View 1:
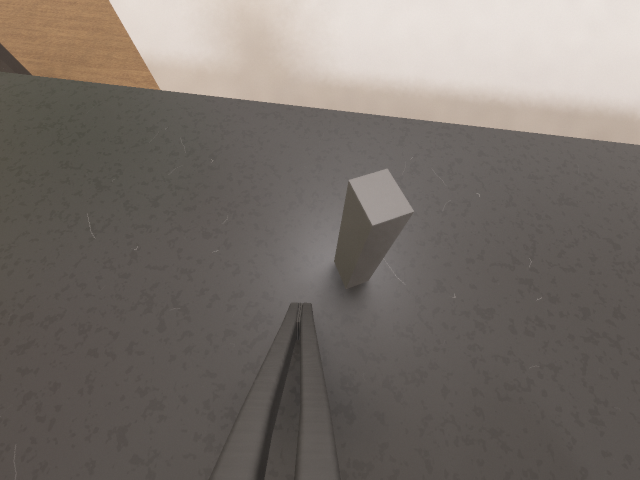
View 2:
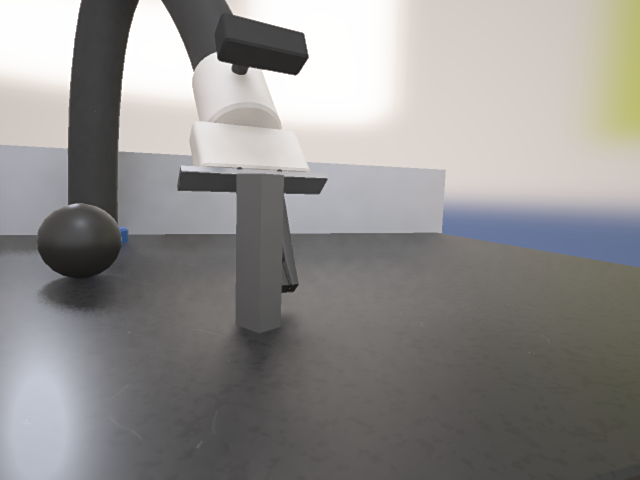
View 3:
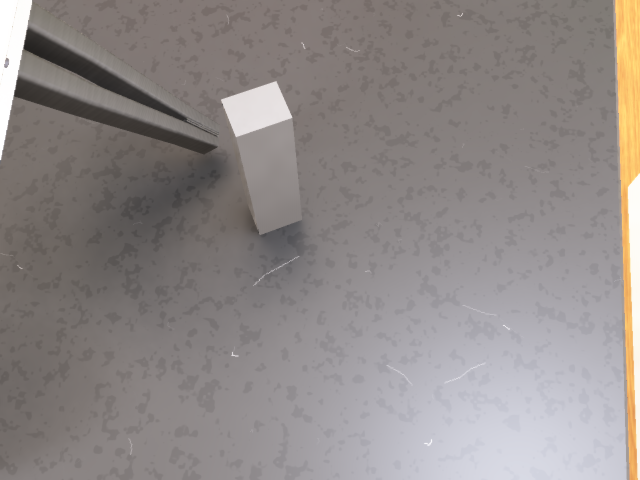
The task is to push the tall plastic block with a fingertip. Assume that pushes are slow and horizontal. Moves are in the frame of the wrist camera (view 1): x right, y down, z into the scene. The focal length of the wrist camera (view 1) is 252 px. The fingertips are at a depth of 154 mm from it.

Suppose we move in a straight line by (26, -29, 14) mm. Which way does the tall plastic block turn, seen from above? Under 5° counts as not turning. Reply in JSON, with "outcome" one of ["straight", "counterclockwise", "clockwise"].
{"outcome": "clockwise"}
